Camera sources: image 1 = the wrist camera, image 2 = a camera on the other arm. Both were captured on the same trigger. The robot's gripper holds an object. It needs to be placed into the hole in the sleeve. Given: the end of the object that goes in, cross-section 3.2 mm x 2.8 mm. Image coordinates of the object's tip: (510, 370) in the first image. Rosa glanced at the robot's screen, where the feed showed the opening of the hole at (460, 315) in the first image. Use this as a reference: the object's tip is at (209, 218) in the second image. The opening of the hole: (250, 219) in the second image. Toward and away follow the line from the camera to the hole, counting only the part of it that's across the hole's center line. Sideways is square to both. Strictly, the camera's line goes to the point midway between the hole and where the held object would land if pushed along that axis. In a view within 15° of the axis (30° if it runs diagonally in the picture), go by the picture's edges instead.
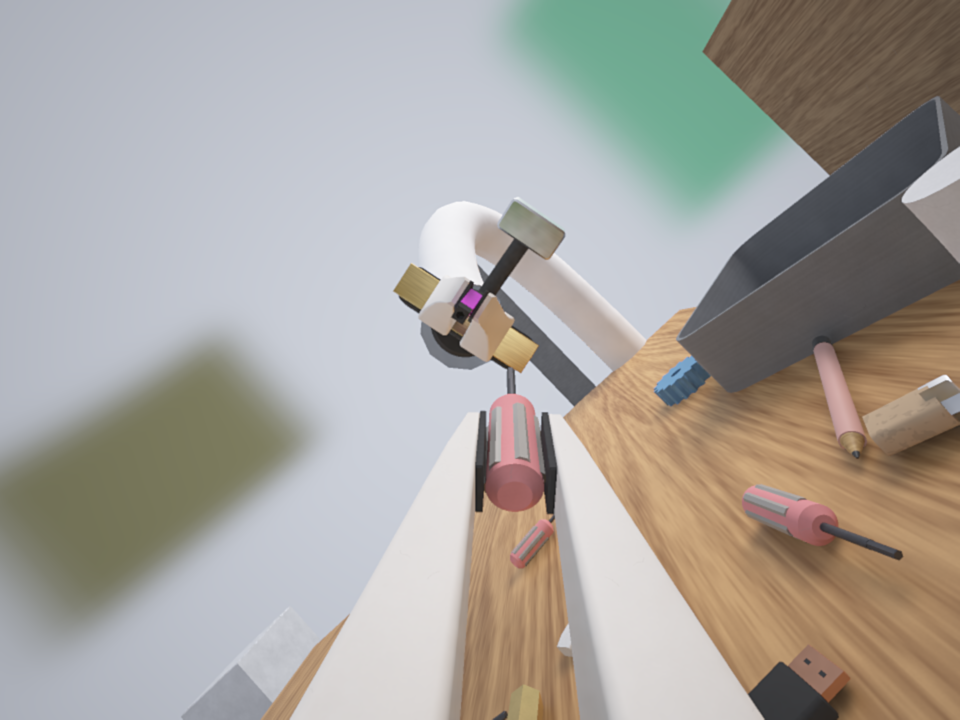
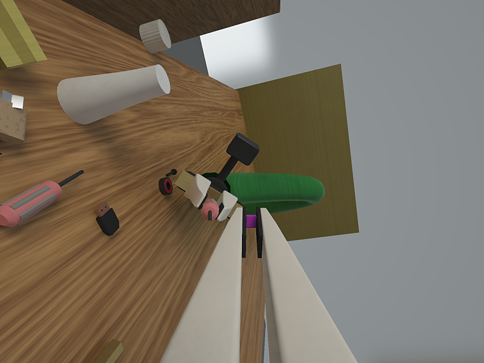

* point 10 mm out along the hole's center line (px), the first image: (453, 323)
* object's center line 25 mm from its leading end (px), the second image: (209, 213)
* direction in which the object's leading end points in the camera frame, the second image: [0.12, 0.03, -0.99]
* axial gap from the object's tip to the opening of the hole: 1.6 cm
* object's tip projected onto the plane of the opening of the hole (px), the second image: (206, 220)
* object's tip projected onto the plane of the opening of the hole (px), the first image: (516, 354)

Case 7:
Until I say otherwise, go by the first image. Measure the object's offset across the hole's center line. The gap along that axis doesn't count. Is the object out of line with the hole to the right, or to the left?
right

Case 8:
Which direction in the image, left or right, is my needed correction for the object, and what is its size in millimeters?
Left, 28 mm

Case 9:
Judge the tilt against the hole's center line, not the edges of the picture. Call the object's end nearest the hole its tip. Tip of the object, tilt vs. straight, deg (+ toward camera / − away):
-6°

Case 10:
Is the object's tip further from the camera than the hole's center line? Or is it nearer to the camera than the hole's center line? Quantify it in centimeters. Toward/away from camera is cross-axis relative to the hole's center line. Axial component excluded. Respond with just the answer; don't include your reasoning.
0.3 cm further

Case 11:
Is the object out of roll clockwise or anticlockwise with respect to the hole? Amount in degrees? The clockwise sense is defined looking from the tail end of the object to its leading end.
Unclear from this view: somewhere between 18° clockwise and 15° anticlockwise. I'd look again from closer, or from another side.

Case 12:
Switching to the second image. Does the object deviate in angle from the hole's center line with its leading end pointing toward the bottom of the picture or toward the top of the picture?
down
